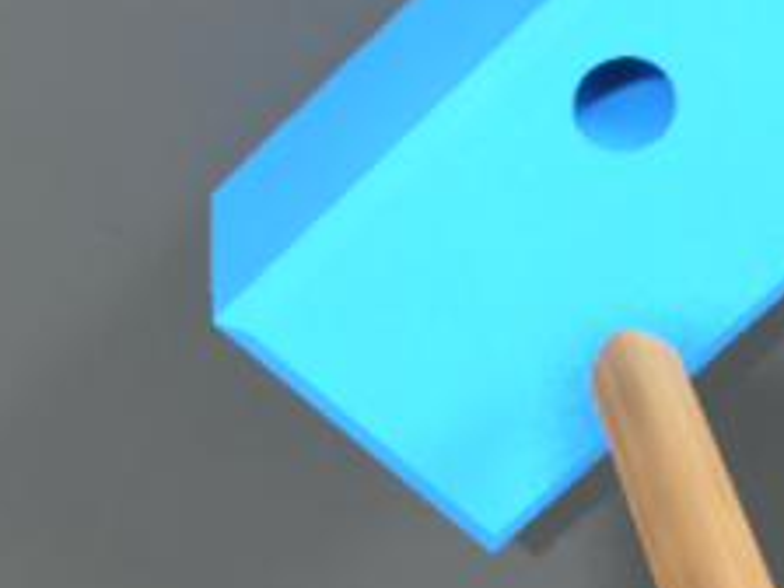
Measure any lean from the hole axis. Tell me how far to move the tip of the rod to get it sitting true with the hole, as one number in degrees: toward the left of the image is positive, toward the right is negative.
-3°
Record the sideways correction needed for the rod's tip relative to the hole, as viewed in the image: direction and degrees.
Right, 3°
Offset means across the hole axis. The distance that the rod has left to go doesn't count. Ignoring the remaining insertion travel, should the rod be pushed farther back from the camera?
No.
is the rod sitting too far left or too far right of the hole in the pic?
too far left
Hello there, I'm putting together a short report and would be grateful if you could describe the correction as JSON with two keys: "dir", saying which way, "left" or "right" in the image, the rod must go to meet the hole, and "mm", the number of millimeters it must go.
{"dir": "right", "mm": 5}
